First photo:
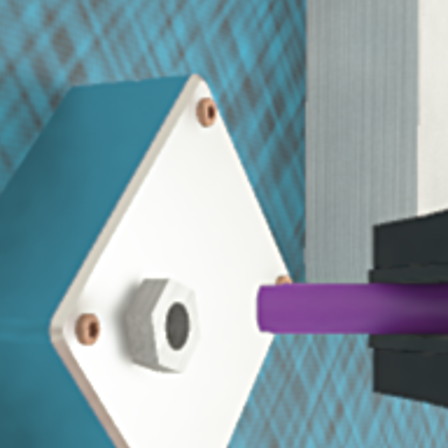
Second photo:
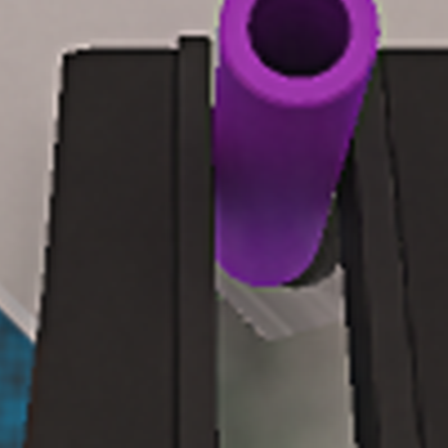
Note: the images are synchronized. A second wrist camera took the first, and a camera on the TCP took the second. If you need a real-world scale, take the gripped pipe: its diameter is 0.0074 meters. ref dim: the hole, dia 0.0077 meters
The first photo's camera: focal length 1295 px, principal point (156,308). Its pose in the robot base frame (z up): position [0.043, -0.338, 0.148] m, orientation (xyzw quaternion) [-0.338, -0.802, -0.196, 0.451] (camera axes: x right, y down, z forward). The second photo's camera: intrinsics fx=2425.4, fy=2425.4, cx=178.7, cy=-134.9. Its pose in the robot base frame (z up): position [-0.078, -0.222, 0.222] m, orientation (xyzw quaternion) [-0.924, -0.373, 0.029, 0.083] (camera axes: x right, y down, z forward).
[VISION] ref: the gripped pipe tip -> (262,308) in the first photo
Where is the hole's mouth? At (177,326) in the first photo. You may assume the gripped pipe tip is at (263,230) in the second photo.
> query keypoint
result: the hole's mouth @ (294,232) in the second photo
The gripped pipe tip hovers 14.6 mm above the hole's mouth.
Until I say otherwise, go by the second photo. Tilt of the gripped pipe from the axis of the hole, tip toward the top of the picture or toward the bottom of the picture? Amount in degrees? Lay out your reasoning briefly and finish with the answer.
Tip at (263,230)
30 mm back along its center line: (282,125)
If it were straight, that would be at (288,215)
The difference has a component of 91.0 px toward the top of the picture
At about 18.97 px/mm, that's 91.0 / 18.97 = 4.8 mm
Its rear end leans asin(4.8 / 30) = 9° that way, so its tip points toward the bottom of the picture
Final answer: Down, 9 deg
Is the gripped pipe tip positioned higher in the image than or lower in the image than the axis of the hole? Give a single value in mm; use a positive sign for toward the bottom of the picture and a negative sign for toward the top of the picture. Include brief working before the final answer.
Tip at (263,230), hole at (294,232)
Gap along the axis ≈ 14.6 mm
Pushed straight in, it lands at (254,235)
Its miss has a component of 2.8 px toward the bottom of the picture
Scale that way ≈ 14.26 px/mm
Offset = 2.8 / 14.26 = 0.2 mm
Final answer: 0.2
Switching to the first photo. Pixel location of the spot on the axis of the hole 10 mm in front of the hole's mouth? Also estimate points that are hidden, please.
(235,327)
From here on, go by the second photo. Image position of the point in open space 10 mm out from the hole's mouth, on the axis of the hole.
(303,229)
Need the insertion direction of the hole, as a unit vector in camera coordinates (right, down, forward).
[-0.01, 0.17, 0.98]
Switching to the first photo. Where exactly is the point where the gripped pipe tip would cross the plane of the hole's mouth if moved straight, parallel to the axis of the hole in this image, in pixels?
(177,307)
